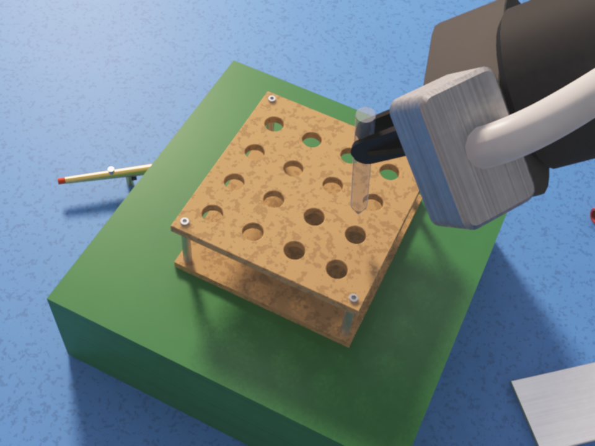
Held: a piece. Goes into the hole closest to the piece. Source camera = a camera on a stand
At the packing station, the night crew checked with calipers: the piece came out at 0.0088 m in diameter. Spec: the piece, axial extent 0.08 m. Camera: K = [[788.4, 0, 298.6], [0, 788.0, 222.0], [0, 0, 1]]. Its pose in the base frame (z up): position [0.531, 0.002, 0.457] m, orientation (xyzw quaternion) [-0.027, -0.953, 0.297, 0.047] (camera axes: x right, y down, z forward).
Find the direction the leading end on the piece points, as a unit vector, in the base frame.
[-0.10, -0.05, -0.99]
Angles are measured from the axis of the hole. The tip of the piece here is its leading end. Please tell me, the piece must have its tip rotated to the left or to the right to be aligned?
To the left.
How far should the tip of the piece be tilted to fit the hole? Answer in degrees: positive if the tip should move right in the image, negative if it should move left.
-5°
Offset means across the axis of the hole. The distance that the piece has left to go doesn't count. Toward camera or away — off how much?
5.0 mm away from the camera.
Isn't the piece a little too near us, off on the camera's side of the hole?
No
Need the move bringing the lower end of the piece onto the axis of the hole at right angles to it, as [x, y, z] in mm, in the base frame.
[0.2, 5.1, 0.0]
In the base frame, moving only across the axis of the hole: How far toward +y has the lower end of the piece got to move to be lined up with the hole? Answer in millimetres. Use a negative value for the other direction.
5.1
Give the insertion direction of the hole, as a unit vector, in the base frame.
[0.00, 0.00, -1.00]
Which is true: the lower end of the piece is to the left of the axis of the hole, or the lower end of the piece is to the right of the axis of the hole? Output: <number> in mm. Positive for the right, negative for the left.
-1.4
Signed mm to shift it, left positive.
-1.4 mm
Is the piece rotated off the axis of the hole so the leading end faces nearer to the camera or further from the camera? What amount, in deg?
further, 4°
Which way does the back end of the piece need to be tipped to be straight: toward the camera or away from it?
The back end needs to be tipped away from the camera.
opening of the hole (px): [355, 234]
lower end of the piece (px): [358, 212]
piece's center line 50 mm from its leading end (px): [362, 155]
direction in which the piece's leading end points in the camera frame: [0.02, 0.52, 0.85]
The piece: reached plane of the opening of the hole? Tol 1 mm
no
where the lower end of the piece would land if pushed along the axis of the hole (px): [354, 226]
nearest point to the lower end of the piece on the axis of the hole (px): [359, 220]
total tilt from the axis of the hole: 6°
